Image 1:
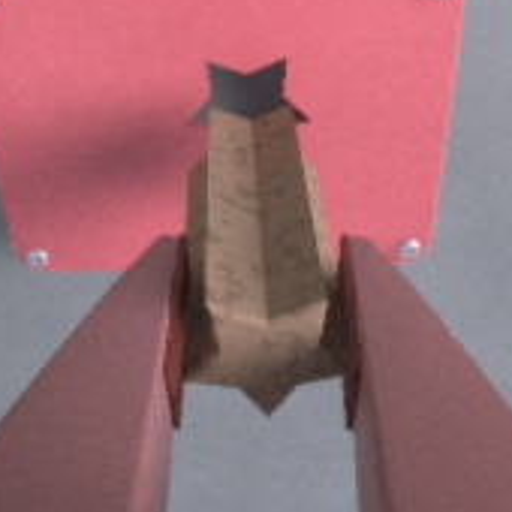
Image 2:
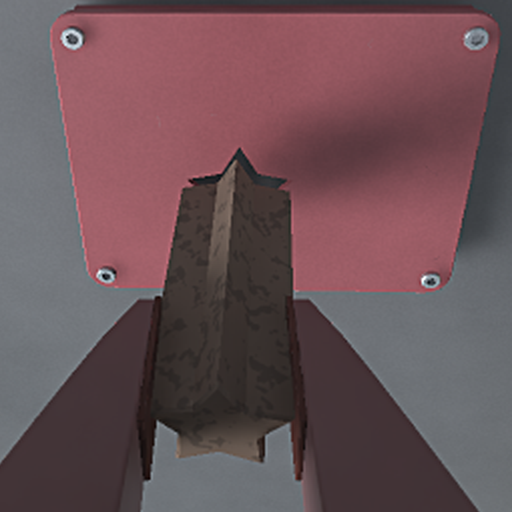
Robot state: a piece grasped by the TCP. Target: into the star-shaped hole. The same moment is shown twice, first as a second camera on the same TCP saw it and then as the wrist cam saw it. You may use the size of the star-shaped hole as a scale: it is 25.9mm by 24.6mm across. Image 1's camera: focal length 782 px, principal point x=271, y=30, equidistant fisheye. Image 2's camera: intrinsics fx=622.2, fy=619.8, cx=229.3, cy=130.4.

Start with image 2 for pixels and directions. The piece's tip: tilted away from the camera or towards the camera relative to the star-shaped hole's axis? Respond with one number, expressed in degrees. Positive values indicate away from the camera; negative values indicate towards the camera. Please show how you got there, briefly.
If it were straight, the piece would be seen about 35° from end-on
It's seen about 42° from end-on
Its tail end leans 42 - 35 = 7° away from the camera, so its tip points towards the camera
Final answer: -7

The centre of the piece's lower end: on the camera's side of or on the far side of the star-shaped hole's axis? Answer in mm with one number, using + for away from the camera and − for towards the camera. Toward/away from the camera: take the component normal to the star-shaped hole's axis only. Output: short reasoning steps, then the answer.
Image 2: tip at x=236, y=200, star-shaped hole at x=239, y=194
Image 1: tip at x=251, y=151, star-shaped hole at x=247, y=106
Let g be the gap along the axis, d the offset away from image 2's camera, and s the offset to the right in image 2
s ≈ -0.8 mm
In image 2 it looks 1.5 mm out along the axis: 0.57 g + 0.82 d = 1.5
In image 1 it looks 8.7 mm out along the axis: 0.56 g - 0.83 d - 0.03 s = 8.7
Solving: g = 9.0 mm, d = -4.4 mm
Final answer: -4.4
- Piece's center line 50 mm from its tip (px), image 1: x=265, y=337
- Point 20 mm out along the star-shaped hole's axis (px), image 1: x=248, y=170
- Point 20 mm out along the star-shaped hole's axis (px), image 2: x=237, y=246
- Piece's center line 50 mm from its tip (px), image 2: x=220, y=403
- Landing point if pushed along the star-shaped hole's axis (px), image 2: x=237, y=179
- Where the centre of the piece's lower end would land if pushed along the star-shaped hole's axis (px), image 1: x=250, y=124

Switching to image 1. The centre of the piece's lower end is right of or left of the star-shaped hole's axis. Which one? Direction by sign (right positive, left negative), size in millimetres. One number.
0.6

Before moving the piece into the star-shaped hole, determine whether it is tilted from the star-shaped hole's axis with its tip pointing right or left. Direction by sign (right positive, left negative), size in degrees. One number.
-1
